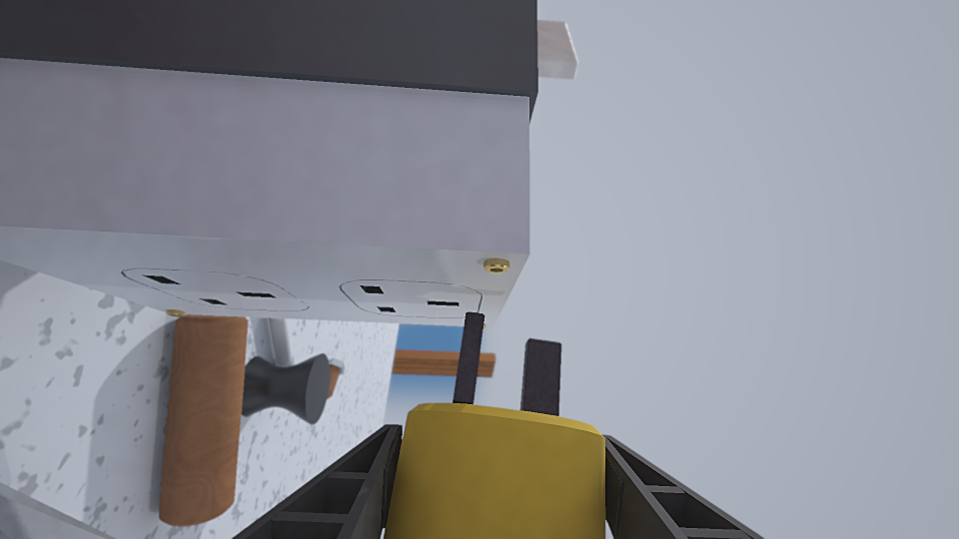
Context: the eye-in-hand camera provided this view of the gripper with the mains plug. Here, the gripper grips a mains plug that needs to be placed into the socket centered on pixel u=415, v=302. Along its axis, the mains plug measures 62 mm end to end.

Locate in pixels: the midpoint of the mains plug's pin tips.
(512, 337)

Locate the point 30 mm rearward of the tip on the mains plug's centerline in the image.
(498, 477)

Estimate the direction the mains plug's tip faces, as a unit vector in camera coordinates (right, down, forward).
[0.12, -0.89, 0.43]

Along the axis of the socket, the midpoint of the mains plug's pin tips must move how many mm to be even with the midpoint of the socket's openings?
10.5 mm

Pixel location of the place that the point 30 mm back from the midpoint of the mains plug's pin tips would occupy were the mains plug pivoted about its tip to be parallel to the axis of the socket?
(510, 476)

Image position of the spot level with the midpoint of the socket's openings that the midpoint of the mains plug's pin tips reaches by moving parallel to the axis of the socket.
(512, 294)

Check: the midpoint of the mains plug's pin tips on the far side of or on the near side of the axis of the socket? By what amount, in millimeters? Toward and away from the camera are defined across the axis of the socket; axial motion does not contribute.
Near side, 12.5 mm

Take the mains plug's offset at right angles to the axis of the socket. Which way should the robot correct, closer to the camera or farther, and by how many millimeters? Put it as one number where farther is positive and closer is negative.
+12.5 mm

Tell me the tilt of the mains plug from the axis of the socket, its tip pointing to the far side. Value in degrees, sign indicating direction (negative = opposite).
7

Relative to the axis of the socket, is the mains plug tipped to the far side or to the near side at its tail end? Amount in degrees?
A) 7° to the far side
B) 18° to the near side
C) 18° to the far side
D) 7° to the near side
D

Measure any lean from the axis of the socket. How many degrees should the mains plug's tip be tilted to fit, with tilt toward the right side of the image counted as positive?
-6°

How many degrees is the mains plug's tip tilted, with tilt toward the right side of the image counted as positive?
6°

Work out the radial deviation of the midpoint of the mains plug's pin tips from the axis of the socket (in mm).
27.9 mm
